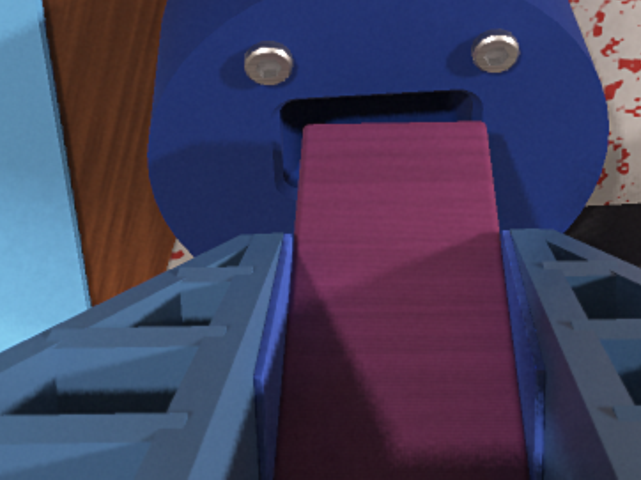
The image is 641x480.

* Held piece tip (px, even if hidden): (395, 159)
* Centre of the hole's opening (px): (377, 146)
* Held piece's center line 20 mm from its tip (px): (397, 277)
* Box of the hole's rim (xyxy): [278, 95, 475, 195]
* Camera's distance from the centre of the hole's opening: 15.0 cm
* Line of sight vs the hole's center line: 42.3°
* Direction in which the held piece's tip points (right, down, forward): [0.00, -0.58, 0.81]
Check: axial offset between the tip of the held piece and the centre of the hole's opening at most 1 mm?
No
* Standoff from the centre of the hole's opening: 7.9 mm
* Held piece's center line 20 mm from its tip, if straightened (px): (413, 280)
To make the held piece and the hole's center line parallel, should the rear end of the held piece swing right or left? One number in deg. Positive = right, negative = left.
4.8
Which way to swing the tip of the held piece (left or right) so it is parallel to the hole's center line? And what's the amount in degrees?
4.8° left
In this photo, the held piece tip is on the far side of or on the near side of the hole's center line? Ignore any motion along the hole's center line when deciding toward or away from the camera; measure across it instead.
Near side
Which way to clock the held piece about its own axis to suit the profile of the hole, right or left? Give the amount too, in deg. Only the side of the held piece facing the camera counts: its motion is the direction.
1.3° right
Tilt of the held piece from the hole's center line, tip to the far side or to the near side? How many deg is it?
2.5° to the far side
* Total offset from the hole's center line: 5.2 mm
